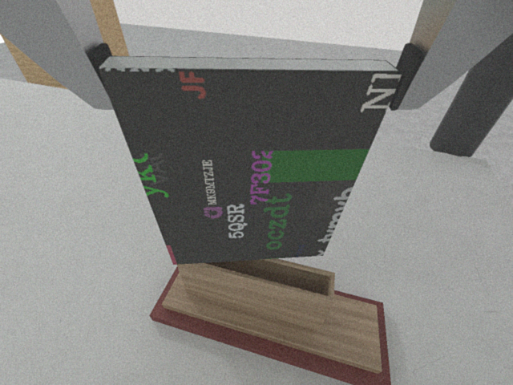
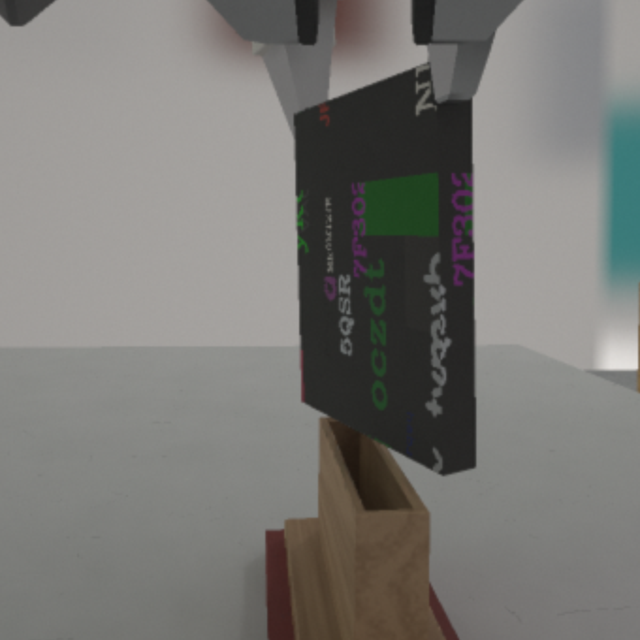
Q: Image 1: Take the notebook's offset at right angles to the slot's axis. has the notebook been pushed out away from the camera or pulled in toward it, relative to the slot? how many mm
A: pushed out away from the camera, 5.0 mm

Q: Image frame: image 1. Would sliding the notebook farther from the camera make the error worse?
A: Yes

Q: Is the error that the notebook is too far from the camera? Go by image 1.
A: Yes

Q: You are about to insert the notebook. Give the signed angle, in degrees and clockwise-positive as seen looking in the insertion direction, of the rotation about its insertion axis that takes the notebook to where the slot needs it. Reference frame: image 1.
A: +20.6°

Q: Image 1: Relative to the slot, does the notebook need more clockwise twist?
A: Yes.

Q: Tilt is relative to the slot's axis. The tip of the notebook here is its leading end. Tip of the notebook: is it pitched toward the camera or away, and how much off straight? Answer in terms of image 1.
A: Away, 2.6°

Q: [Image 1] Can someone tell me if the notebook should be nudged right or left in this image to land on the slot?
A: It should be nudged right.

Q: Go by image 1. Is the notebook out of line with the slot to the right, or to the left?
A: left

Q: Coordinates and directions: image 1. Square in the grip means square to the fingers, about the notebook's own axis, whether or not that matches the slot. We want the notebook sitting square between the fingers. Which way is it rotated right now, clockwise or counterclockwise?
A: Right now it's rotated counterclockwise, by 5.2°.

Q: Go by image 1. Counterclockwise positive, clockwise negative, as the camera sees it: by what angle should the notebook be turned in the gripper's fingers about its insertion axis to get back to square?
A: -5.2°

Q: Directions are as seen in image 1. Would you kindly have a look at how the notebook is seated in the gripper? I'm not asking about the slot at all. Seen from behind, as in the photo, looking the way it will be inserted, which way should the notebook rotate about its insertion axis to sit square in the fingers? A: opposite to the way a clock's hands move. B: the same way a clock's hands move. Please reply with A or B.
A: B
